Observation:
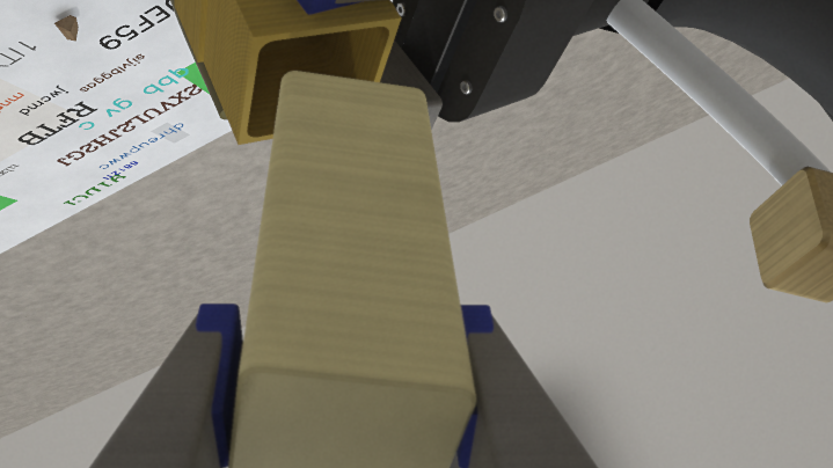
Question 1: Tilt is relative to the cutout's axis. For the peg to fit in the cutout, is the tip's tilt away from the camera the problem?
Yes

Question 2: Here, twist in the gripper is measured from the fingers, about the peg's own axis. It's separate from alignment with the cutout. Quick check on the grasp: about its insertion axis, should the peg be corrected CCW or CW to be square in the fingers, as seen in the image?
CCW

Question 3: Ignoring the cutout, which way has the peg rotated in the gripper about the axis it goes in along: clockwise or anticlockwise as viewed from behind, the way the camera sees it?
clockwise

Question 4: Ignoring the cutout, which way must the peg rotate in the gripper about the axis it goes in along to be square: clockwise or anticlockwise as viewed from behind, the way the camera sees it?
anticlockwise

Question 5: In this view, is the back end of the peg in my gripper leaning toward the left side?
Yes

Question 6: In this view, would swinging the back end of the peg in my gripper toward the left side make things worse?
Yes

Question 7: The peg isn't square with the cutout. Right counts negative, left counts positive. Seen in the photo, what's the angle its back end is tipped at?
14°
